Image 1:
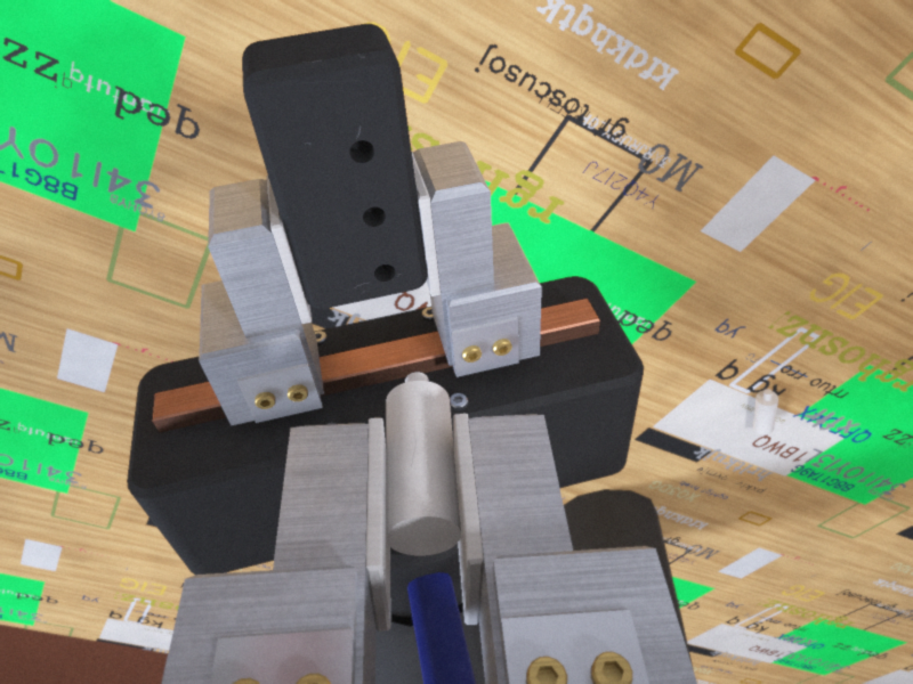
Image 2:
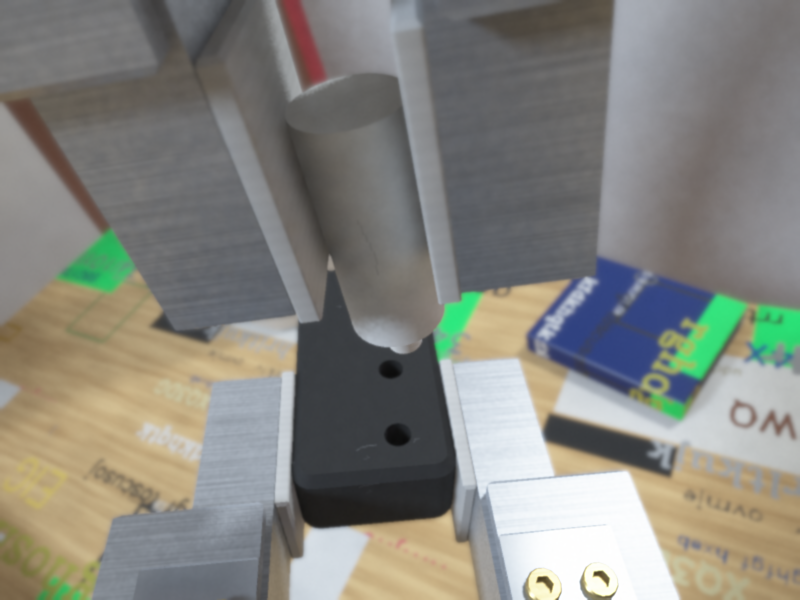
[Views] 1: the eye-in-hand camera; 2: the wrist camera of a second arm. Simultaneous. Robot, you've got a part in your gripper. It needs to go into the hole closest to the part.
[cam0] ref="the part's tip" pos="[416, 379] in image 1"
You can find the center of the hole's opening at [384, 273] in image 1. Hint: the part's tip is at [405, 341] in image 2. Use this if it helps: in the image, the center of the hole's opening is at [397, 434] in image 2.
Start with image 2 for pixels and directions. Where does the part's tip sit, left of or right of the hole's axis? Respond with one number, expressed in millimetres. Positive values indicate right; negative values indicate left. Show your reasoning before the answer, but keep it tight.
Tip at [405, 341], hole at [397, 434]
Gap along the axis ≈ 29.3 mm
Pushed straight in, it lands at [406, 459]
Its miss has a component of 8.0 px right
Scale that way ≈ 5.79 px/mm
Offset = 8.0 / 5.79 = 1.4 mm
Final answer: 1.4
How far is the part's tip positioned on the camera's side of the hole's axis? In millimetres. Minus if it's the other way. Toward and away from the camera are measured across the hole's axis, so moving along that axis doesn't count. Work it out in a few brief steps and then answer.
Image 2: tip at [405, 341], hole at [397, 434]
Image 1: tip at [416, 379], hole at [384, 273]
Let g be the gap along the axis, d the offset away from image 2's camera, and s the offset to the right in image 2
s ≈ 1.4 mm
In image 2 it looks 12.4 mm out along the axis: 0.56 g + 0.83 d - 0.01 s = 12.4
In image 1 it looks 22.1 mm out along the axis: 0.62 g - 0.78 d + 0.11 s = 22.1
Solving: g = 29.3 mm, d = -4.8 mm
Final answer: 4.8
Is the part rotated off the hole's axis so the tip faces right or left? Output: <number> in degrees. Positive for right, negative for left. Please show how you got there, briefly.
Tip at [405, 341]
30 mm back along its center line: [357, 146]
If it were straight, that would be at [404, 140]
The difference has a component of 47.3 px left
At about 9.79 px/mm, that's 47.3 / 9.79 = 4.8 mm
Its back end leans asin(4.8 / 30) = 9° that way, so its tip points right
Final answer: 9
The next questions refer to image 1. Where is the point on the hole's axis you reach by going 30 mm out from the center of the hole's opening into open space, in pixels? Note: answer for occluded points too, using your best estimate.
[409, 366]
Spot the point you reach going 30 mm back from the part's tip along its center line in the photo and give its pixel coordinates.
[422, 510]
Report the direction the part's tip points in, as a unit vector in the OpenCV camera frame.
[-0.07, -0.70, 0.71]
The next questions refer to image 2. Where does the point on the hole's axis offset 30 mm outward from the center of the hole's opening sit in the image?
[395, 312]
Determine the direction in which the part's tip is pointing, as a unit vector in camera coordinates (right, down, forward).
[0.17, 0.71, 0.68]
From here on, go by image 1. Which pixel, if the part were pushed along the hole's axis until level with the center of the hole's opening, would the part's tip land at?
[392, 289]
